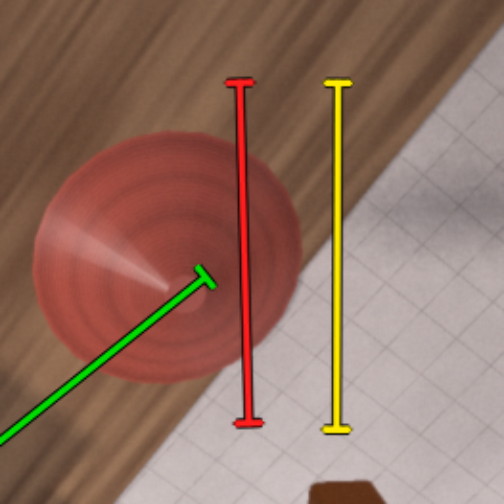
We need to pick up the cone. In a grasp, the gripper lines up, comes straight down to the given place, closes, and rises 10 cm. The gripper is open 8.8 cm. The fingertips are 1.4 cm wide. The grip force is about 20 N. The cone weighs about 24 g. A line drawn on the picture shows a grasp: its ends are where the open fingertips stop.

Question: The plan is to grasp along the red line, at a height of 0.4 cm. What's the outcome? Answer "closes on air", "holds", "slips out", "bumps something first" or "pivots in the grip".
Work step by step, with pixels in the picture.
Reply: Open fingertips: (239, 82) and (248, 423)
Way in: clear.
The fingers overlap it by 1.1 cm from their tips.
They meet a corner or a slope.
That's too steep for friction to hold.
Answer: slips out
